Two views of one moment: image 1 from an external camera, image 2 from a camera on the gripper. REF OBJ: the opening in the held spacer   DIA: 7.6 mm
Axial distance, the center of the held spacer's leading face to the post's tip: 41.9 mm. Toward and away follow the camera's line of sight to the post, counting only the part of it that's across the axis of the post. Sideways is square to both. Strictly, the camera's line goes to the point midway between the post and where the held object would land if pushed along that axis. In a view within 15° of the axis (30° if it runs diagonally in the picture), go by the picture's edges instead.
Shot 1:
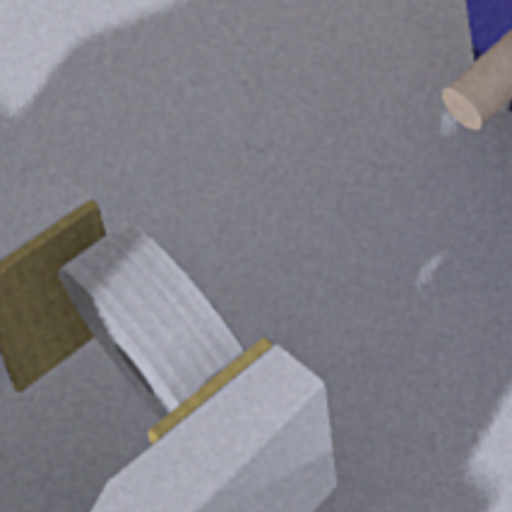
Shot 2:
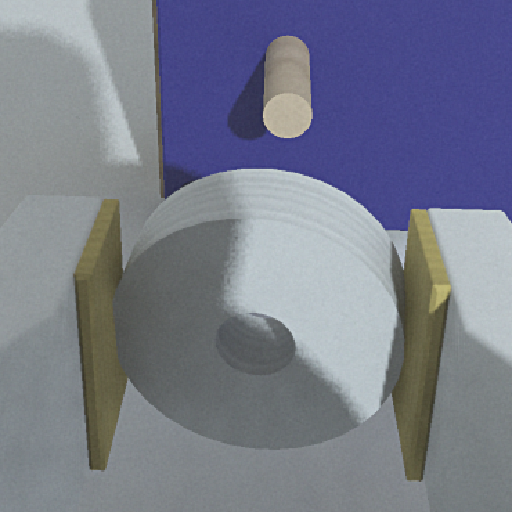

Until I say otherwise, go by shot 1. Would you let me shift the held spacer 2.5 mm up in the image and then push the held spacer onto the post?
Not yet. That move goes the wrong way. Tilt the held spacer's tail end 5° down in the image and 4° closer to the camera, pivoting on its leading end. Move the held spacer 2.5 mm down in the image. Then guide it straight on.
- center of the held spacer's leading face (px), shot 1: (198, 318)
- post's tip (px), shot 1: (461, 109)
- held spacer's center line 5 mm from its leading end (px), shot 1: (162, 346)
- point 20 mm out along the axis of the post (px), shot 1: (349, 211)
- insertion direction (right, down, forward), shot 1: [0.65, -0.61, 0.45]
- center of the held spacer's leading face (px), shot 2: (266, 288)
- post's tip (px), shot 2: (287, 116)
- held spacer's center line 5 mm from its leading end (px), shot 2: (260, 319)
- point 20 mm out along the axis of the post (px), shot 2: (287, 190)
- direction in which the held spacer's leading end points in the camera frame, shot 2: [0.13, -0.62, 0.77]
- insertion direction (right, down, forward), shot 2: [0.02, -0.62, 0.78]
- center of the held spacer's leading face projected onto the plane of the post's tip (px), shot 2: (271, 106)
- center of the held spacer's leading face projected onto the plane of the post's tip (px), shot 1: (447, 94)
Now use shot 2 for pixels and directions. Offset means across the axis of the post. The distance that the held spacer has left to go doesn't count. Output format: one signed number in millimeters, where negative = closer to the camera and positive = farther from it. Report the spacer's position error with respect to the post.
-1.3
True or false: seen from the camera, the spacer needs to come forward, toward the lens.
False
